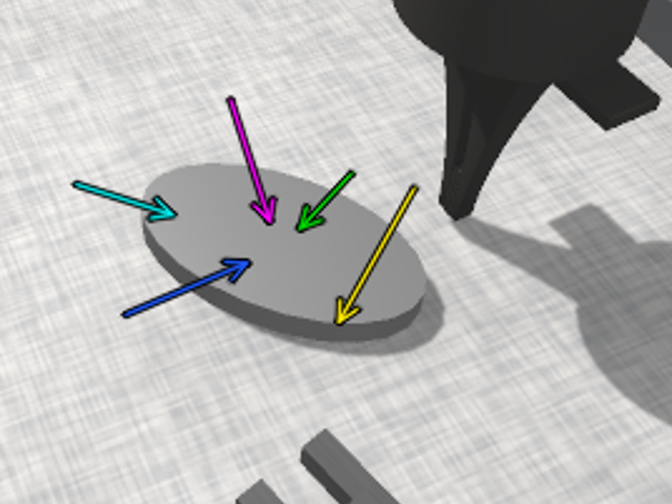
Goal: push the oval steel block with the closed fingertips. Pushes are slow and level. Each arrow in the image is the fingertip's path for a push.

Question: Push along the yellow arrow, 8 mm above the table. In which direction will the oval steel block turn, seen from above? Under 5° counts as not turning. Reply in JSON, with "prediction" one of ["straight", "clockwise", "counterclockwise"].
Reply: {"prediction": "clockwise"}
